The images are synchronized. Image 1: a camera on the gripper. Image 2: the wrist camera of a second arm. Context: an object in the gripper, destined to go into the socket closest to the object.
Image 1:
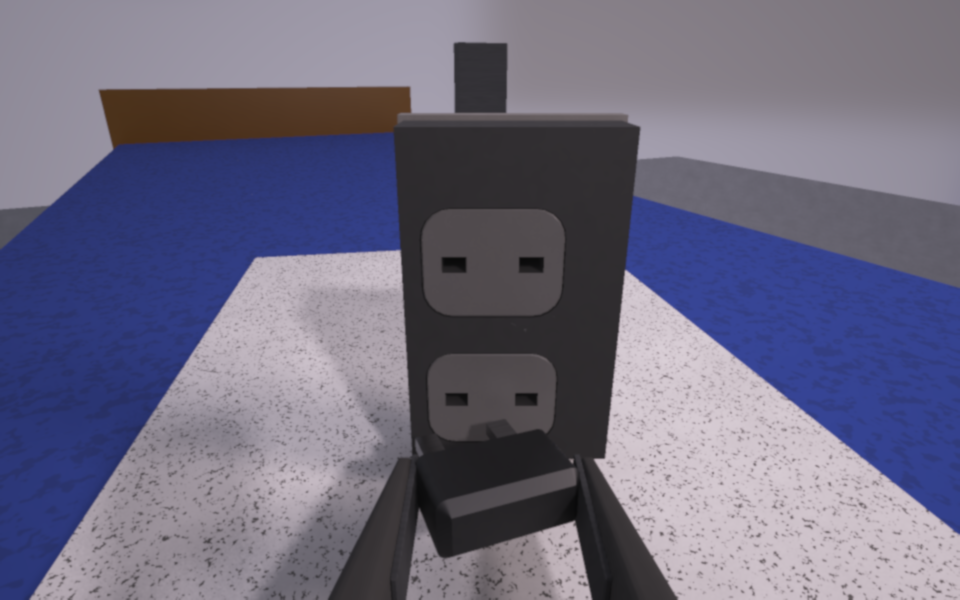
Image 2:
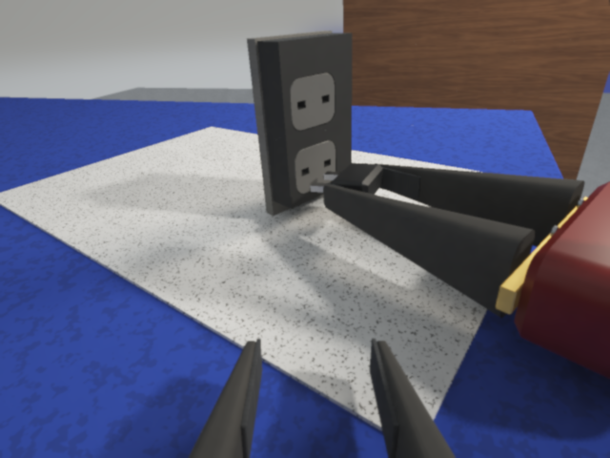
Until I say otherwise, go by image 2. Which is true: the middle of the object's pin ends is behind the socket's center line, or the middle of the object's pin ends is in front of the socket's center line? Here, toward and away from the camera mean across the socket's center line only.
in front
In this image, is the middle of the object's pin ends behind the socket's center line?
no
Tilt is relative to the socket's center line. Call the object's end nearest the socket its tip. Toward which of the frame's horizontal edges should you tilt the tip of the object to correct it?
Toward the top edge
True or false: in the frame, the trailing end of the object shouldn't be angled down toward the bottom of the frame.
False
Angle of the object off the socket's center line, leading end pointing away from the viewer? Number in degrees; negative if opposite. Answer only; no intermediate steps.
-16.5
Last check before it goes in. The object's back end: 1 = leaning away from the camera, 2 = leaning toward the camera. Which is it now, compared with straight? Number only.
1
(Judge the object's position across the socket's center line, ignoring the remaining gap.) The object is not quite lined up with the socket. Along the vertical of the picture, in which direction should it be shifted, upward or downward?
Upward
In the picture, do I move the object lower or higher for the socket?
Move it higher in the picture.
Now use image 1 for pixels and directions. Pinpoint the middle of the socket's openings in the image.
[491, 399]
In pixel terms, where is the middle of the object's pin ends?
[461, 432]
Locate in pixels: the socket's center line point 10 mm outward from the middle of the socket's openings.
[492, 418]
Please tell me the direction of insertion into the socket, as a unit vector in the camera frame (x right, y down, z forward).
[0.00, -0.38, 0.92]
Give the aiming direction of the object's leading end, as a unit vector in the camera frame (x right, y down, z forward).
[-0.35, -0.30, 0.89]
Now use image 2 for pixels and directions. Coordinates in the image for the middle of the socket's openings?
[316, 167]
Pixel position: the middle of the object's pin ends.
[318, 180]
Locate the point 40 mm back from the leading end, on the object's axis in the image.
[375, 184]
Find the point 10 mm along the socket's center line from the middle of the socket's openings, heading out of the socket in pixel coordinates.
[326, 170]
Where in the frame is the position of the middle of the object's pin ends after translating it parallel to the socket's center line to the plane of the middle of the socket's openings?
[307, 177]
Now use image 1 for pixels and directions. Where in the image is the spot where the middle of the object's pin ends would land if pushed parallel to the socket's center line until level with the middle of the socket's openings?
[462, 411]
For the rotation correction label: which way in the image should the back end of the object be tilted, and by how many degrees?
Left, 20.6°
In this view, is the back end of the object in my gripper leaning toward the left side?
No
